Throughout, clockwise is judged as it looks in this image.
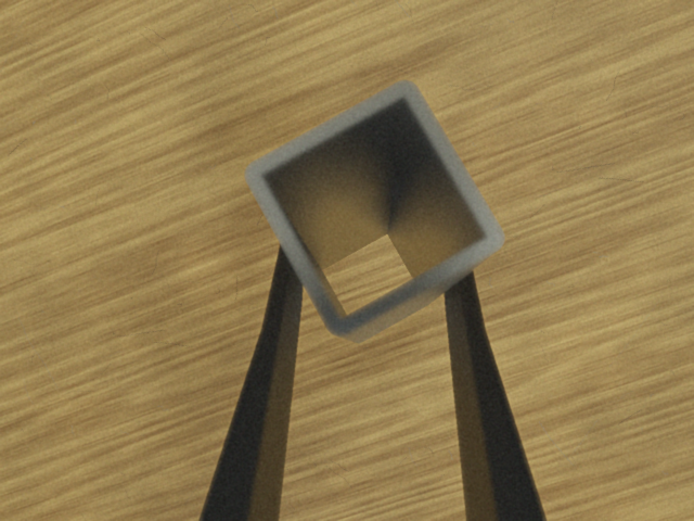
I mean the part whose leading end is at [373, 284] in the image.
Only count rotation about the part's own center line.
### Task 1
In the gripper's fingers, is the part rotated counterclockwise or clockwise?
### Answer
counterclockwise

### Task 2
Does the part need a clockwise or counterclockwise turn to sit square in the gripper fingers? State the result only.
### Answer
clockwise
